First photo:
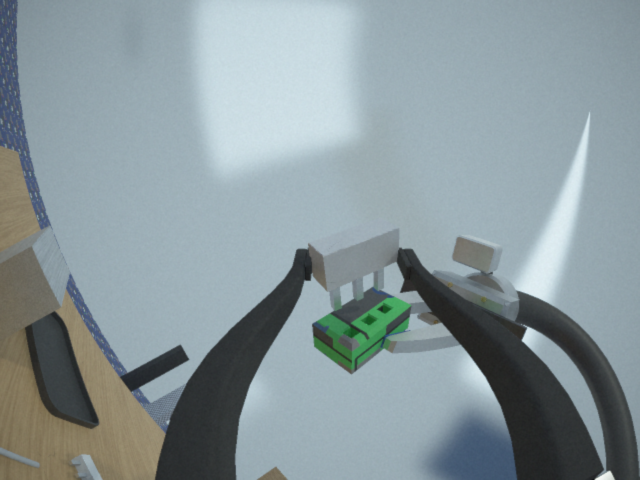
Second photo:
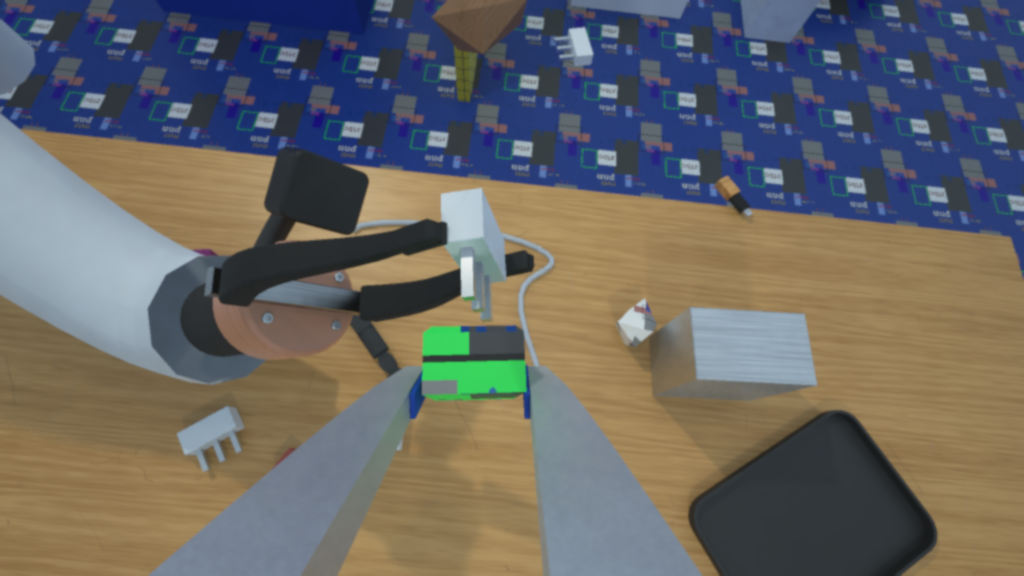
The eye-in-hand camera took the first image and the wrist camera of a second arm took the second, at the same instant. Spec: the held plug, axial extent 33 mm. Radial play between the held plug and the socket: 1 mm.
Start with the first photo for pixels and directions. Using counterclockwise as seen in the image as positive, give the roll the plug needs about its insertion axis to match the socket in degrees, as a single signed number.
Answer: 14
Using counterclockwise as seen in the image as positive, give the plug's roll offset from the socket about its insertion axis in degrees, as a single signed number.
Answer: -14
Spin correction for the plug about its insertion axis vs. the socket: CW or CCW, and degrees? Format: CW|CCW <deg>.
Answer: CCW 14
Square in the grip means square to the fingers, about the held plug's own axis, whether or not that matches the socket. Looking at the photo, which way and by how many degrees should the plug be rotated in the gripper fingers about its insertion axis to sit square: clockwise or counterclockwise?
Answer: clockwise, 30°
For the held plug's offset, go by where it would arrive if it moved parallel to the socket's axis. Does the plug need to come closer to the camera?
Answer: Yes.
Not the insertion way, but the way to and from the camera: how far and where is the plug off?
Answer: 4.5 mm too far from the camera
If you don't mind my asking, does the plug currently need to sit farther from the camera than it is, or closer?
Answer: closer
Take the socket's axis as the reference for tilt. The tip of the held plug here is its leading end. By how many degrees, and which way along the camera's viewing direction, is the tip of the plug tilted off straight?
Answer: 5° away from the camera
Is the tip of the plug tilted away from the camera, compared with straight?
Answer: Yes
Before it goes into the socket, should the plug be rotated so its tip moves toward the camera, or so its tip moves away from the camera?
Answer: It should be rotated so its tip moves toward the camera.
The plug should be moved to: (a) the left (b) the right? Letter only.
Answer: b
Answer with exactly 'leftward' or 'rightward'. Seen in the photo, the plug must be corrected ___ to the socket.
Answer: rightward
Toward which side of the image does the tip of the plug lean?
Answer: Right
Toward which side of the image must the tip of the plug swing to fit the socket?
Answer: Left
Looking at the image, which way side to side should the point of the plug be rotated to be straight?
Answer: Left
